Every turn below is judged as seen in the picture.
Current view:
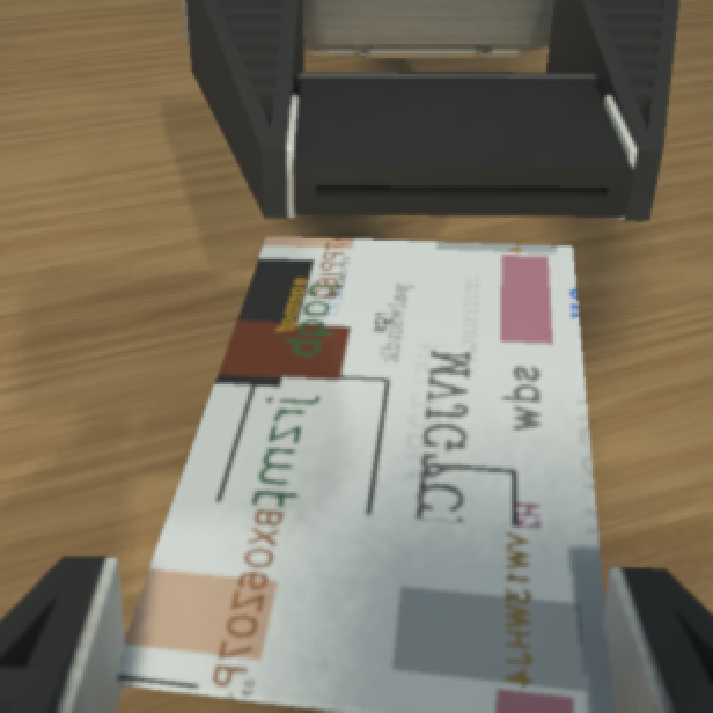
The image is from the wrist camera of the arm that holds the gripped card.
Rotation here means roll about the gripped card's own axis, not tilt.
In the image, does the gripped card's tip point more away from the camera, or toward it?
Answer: away
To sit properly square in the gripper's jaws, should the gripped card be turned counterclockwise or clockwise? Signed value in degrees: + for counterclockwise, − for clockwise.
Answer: -3.9
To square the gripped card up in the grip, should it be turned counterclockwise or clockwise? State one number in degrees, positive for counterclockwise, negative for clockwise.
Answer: -3.9
